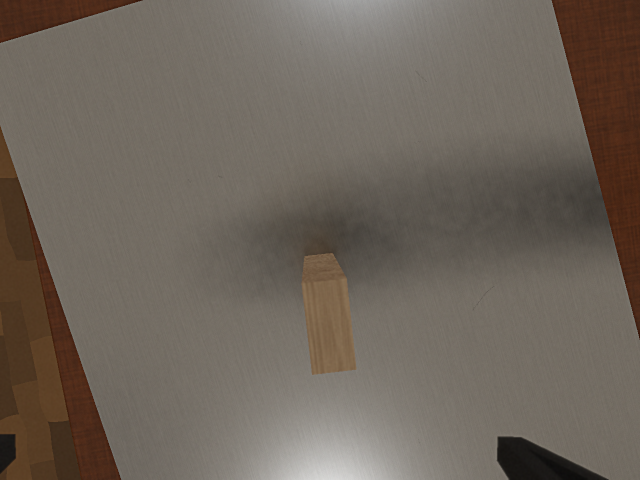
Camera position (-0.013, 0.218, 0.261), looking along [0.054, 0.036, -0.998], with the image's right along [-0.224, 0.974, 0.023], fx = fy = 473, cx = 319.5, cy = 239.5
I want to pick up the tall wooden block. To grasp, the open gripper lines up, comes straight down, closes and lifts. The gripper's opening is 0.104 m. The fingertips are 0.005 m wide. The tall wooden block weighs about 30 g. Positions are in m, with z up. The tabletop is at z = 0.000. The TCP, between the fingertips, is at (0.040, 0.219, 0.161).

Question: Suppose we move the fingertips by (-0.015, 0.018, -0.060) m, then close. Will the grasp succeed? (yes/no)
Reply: no

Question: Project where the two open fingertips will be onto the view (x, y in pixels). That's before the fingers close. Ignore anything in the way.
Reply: (184, 329) and (487, 332)

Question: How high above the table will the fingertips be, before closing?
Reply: 0.101 m

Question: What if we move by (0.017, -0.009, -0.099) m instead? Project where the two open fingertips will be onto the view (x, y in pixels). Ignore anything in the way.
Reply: (131, 363) and (375, 365)
